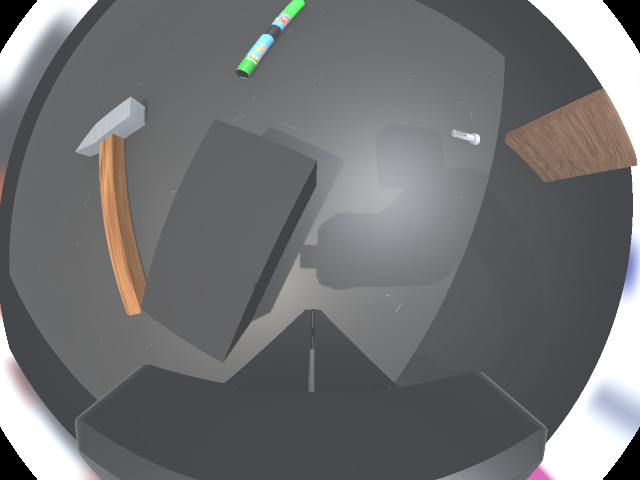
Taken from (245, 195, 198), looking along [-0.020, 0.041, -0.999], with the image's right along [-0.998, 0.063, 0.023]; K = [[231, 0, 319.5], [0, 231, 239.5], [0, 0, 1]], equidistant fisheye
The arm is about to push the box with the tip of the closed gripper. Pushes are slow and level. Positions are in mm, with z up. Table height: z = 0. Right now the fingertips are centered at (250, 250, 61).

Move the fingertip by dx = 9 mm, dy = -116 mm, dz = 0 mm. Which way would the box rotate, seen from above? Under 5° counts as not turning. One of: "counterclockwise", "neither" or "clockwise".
counterclockwise

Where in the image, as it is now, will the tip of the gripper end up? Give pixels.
(287, 136)

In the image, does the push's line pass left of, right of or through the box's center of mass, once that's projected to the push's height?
Right of it

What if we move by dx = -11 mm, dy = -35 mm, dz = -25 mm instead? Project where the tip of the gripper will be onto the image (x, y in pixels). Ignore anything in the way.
(324, 259)

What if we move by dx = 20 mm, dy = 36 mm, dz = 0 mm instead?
(288, 367)
